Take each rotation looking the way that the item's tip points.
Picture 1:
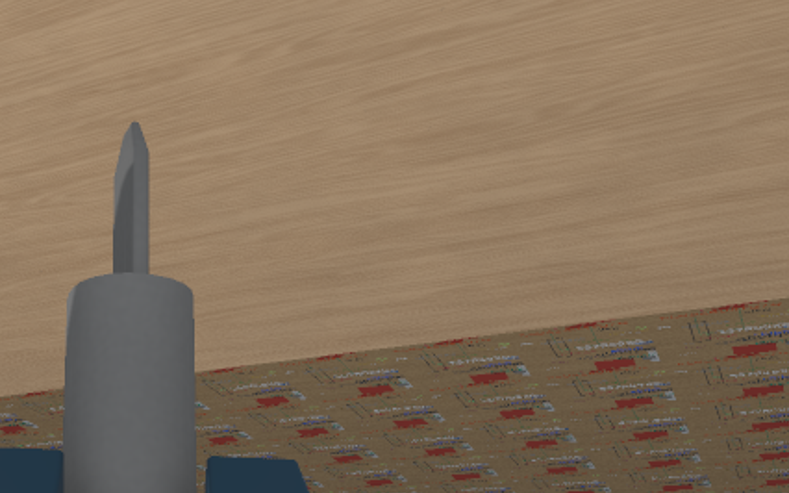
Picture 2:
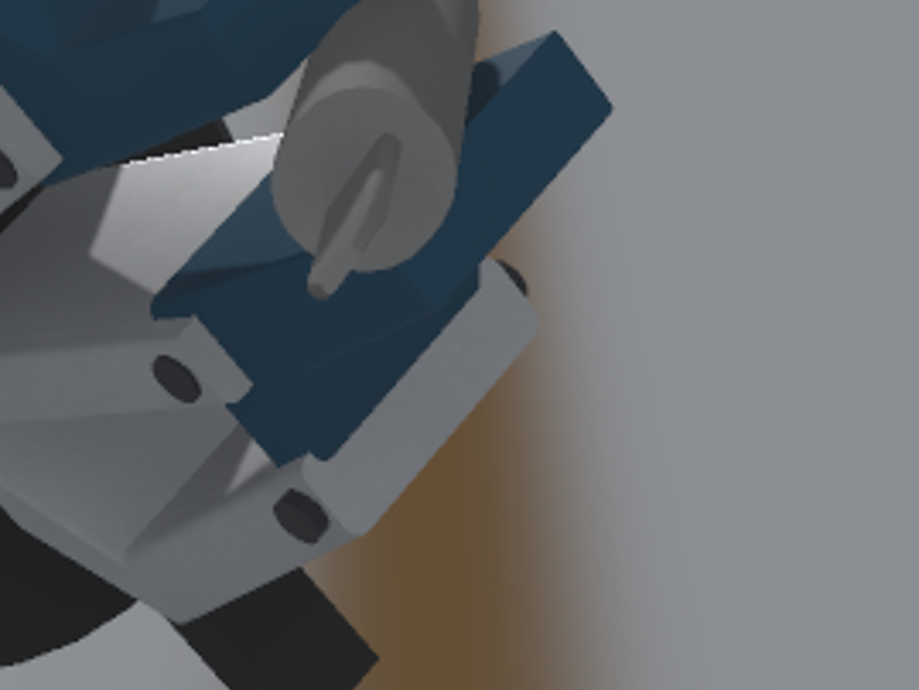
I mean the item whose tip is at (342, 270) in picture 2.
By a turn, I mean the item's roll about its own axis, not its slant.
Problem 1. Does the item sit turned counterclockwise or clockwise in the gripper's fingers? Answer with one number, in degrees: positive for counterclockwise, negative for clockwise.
-17
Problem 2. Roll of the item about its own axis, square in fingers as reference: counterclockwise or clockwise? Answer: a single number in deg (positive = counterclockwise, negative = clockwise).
-17
